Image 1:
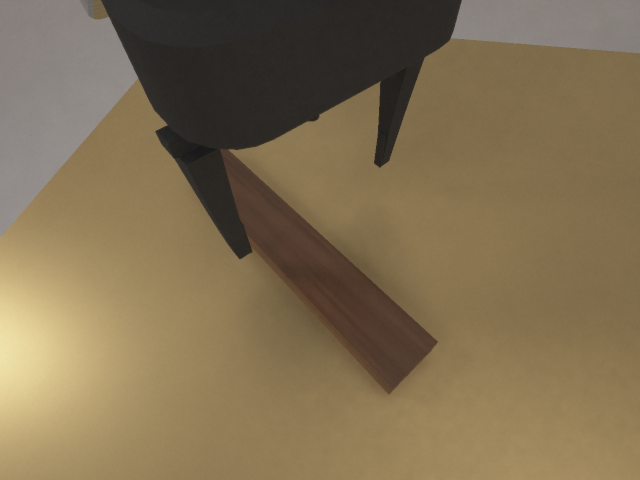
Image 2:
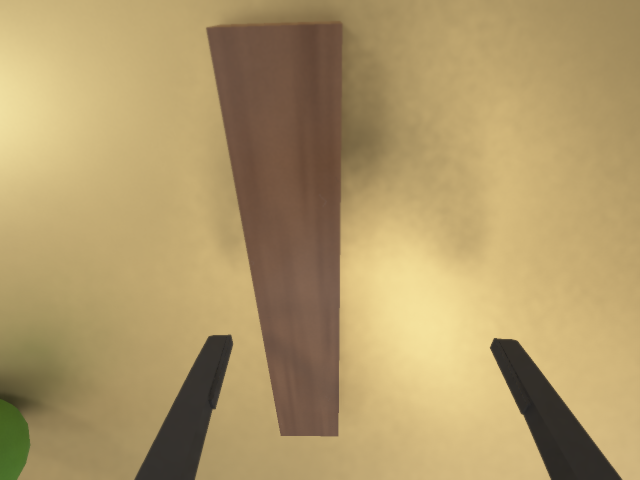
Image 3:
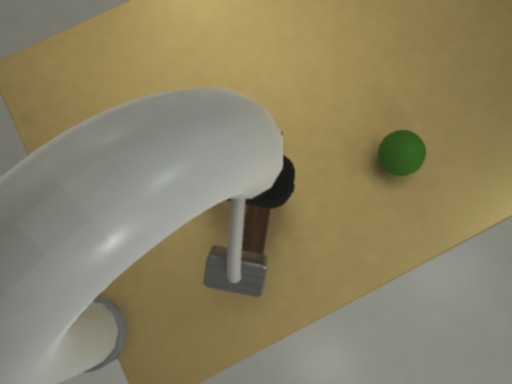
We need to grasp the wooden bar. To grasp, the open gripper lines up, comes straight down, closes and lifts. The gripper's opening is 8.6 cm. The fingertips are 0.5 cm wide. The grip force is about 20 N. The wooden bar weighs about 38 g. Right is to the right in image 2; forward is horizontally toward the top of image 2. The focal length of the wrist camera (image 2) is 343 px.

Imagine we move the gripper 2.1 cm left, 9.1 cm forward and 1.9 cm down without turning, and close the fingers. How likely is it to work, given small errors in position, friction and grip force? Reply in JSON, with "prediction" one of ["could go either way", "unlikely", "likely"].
{"prediction": "could go either way"}

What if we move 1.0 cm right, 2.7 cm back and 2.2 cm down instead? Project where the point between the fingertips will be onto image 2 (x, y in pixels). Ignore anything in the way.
(375, 341)

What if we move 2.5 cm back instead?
(356, 384)

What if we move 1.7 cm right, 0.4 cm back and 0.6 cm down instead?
(408, 333)

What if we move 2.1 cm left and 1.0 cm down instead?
(301, 318)

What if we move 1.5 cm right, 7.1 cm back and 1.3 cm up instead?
(388, 477)
